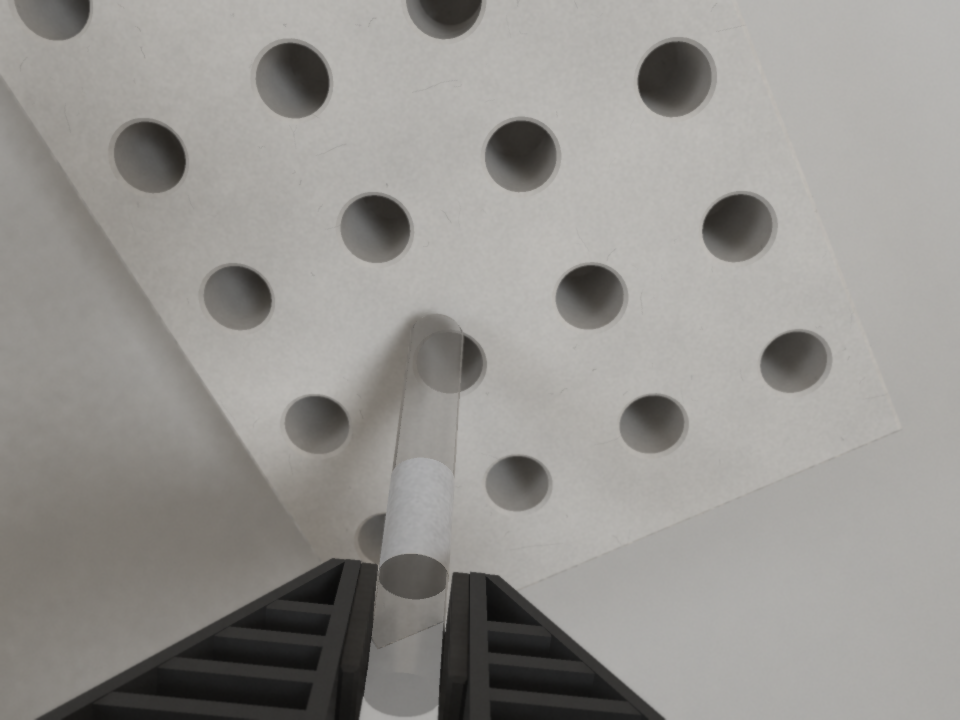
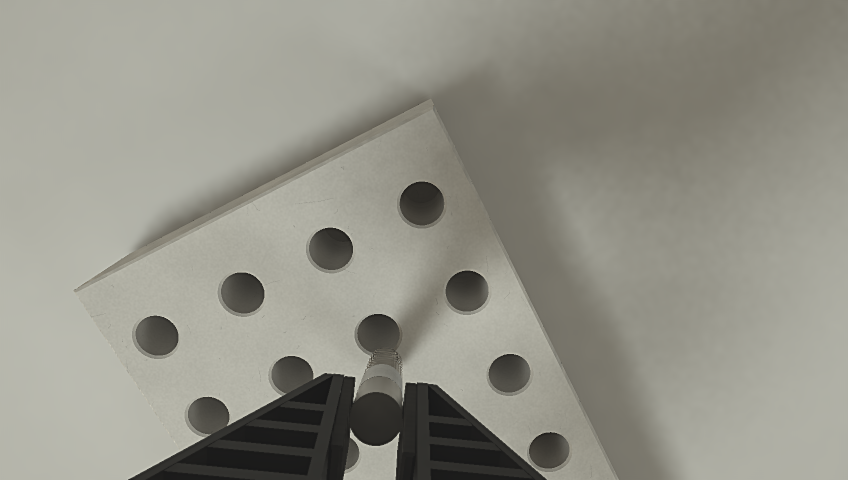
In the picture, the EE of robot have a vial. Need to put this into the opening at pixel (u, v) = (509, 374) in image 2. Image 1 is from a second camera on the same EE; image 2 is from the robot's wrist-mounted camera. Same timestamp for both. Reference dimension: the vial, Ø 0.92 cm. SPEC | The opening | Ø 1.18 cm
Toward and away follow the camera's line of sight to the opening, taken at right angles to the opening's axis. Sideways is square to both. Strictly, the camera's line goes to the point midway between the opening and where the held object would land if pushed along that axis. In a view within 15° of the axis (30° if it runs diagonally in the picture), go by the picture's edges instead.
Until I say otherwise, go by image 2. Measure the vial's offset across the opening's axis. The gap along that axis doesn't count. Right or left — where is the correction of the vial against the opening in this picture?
Right

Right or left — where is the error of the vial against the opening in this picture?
Left

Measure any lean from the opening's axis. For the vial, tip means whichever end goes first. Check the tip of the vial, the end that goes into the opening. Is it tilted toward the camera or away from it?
Away from it

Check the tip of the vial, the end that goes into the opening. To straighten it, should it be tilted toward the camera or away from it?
Toward the camera

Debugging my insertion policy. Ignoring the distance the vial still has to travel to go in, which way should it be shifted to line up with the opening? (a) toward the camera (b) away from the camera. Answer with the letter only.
b

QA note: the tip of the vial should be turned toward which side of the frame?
Right
